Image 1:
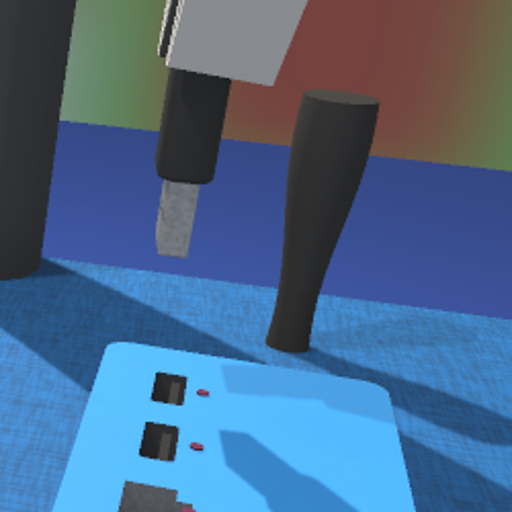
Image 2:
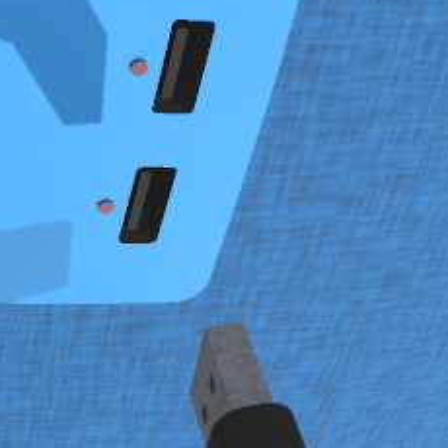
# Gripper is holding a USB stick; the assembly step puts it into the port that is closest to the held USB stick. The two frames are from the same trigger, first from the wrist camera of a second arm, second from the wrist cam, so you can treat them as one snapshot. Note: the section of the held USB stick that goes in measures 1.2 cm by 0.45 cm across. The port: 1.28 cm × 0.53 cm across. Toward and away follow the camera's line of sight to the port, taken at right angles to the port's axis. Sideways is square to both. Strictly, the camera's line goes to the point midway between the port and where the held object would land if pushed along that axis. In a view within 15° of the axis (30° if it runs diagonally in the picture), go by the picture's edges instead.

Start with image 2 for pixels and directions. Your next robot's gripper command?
Twist the USB stick 7° clockwise, as seen from its tail end. Shift the USB stick 1.9 mm left and 4.6 mm towards the camera. Then guide it straight in.
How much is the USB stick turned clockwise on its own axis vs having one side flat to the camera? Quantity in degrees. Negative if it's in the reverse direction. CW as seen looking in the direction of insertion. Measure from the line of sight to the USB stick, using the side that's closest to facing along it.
20
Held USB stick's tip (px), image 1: [170, 246]
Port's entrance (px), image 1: [169, 388]
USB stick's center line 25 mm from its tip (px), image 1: [197, 88]
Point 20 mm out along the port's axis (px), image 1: [189, 274]
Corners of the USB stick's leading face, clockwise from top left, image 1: [154, 233], [182, 236], [187, 258], [158, 255]
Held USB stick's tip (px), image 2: [215, 358]
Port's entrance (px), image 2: [147, 206]
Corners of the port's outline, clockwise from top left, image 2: [137, 166], [177, 167], [155, 242], [117, 243]
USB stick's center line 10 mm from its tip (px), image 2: [238, 427]
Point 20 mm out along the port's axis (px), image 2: [184, 320]
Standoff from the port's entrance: 23.1 mm
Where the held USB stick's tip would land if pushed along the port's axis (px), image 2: [169, 225]
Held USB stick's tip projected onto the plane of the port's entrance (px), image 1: [148, 377]
